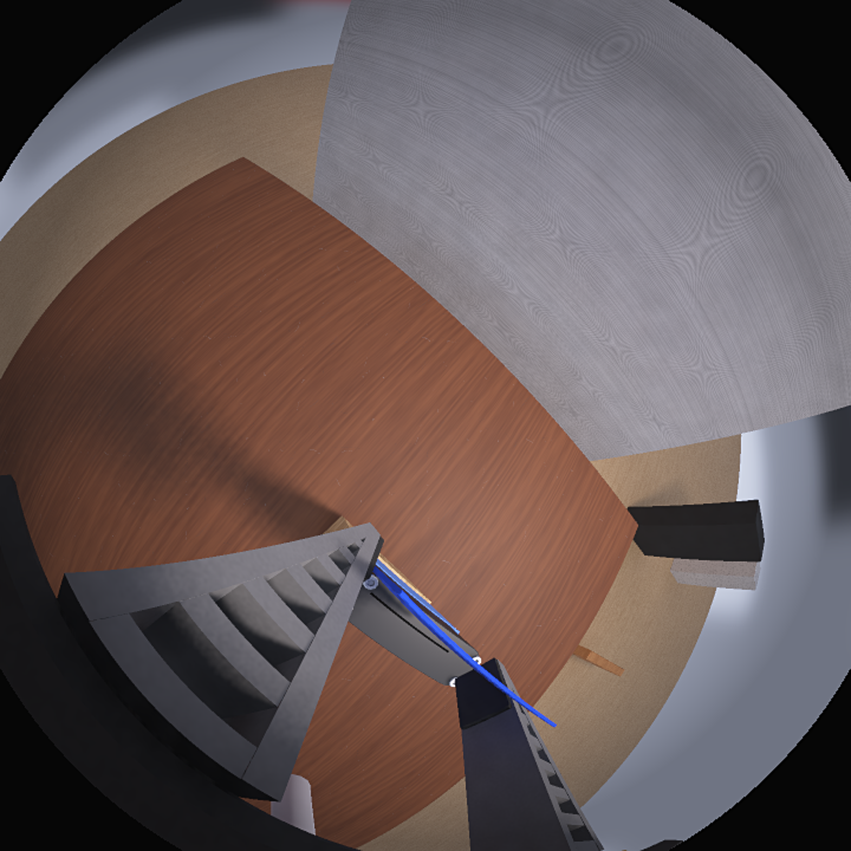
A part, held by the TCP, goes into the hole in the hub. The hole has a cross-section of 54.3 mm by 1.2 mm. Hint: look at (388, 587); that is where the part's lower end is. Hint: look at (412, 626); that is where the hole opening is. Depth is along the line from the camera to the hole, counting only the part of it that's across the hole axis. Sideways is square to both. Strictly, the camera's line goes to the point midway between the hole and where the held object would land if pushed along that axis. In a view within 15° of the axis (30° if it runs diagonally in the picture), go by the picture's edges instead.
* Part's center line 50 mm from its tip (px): (428, 625)
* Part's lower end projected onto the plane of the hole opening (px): (385, 582)

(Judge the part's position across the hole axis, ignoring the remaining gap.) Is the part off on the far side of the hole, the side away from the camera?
No

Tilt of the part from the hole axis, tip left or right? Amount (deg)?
Left, 3 degrees
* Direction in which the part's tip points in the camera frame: [-0.33, 0.27, 0.90]
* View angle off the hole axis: 30 degrees

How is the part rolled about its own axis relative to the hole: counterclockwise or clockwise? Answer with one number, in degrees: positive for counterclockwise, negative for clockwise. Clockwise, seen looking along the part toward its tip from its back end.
-6

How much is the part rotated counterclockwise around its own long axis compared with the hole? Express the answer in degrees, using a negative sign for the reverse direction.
-6
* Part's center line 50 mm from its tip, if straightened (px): (426, 638)
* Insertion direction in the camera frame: [-0.33, 0.19, 0.93]

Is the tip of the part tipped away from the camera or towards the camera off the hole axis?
Away

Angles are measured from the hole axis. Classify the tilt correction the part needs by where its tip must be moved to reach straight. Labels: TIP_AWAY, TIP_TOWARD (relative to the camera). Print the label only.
TIP_TOWARD
